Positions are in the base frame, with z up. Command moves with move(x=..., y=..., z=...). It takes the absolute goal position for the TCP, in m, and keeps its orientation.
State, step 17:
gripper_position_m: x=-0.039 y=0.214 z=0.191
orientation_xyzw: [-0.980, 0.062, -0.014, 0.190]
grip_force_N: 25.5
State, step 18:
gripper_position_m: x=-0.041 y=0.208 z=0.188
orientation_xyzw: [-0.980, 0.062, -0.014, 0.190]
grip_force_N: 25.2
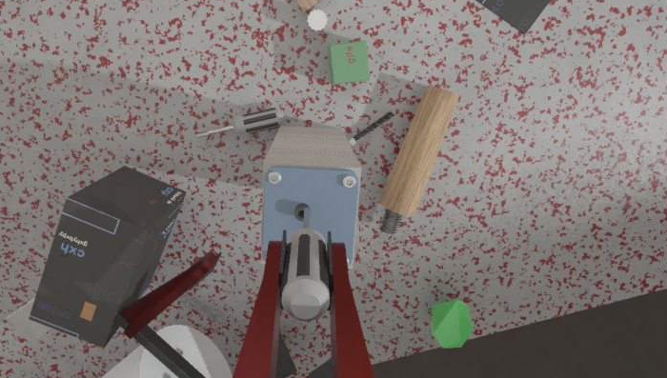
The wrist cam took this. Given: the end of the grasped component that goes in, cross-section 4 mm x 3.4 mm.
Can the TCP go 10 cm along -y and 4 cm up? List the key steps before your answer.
Now at x=-0.041 y=0.208 z=0.188
Move by x=0.000 y=-0.100 z=0.040
x: -0.041 + 0.000 = -0.041
y: 0.208 - 0.100 = 0.108
z: 0.188 + 0.040 = 0.228
Answer: move(x=-0.041, y=0.108, z=0.228)
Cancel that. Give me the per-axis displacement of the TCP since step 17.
x=-0.002 y=-0.006 z=-0.003
